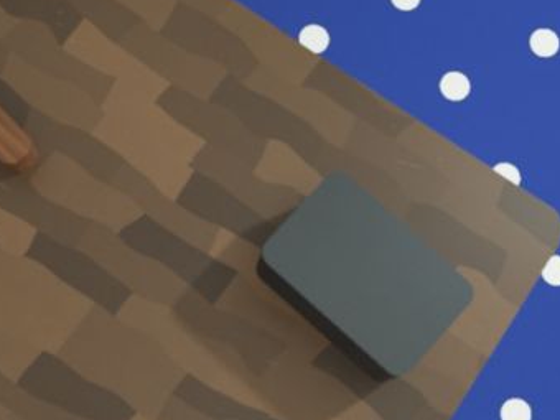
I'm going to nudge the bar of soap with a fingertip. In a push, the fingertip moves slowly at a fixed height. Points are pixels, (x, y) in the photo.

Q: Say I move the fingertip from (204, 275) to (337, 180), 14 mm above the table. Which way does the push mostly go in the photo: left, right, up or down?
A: right

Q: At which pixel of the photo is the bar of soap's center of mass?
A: (360, 280)

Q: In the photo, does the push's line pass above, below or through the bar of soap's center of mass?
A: Above it

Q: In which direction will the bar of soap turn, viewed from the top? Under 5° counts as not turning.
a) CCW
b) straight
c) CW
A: c
